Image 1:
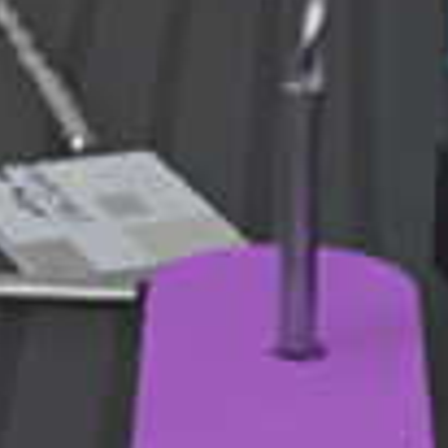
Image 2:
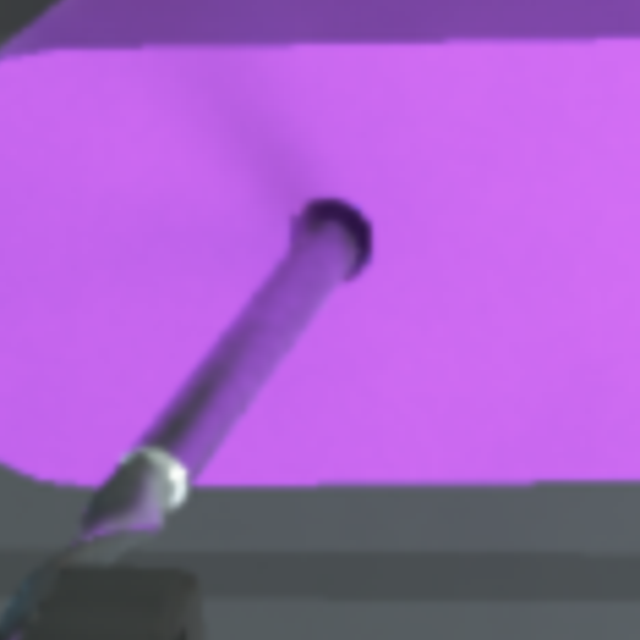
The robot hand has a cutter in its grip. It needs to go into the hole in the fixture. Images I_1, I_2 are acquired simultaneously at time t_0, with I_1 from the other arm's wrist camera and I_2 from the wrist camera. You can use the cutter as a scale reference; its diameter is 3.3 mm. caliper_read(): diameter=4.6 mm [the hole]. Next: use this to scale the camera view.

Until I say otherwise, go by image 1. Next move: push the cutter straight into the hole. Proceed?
Yes. It's lined up and straight, so guide it straight in.

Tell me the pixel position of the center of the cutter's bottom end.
[296, 348]

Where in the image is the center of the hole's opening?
[299, 350]

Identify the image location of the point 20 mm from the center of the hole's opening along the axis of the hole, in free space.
[306, 141]

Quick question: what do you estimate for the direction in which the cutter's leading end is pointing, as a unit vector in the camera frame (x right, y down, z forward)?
[-0.04, 0.92, 0.40]

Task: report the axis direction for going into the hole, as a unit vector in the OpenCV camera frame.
[-0.04, 0.92, 0.40]

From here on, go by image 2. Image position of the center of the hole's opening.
[330, 240]

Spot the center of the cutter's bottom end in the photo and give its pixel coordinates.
[329, 246]

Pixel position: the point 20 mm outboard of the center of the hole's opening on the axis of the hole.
[191, 421]

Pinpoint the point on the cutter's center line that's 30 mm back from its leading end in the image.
[104, 541]

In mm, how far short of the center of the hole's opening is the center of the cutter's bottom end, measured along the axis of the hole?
0 mm

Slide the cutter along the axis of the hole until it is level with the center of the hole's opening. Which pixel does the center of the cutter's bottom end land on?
[329, 245]

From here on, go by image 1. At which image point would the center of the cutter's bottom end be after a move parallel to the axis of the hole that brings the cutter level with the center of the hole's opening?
[296, 350]
